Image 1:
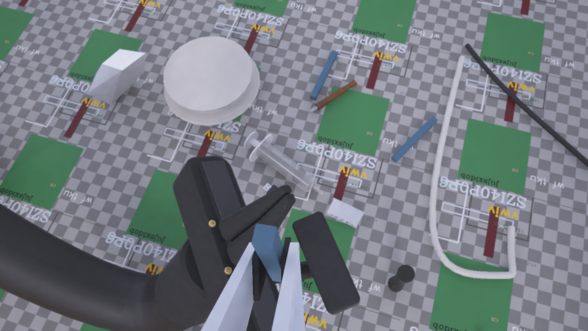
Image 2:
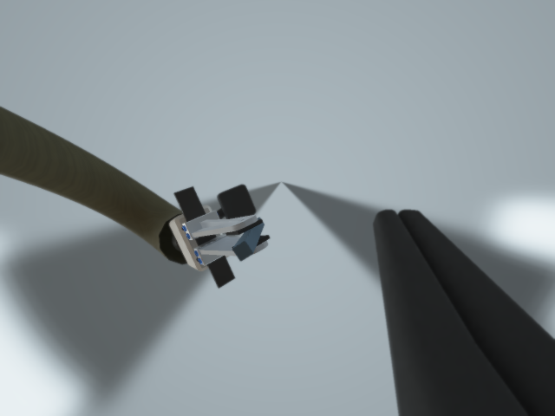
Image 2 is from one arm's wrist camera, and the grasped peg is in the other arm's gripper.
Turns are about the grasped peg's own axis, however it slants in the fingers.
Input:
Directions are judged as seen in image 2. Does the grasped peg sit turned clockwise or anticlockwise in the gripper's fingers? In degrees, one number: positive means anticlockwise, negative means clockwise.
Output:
10
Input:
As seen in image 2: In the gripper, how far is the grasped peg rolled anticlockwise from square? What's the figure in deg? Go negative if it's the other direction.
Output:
10
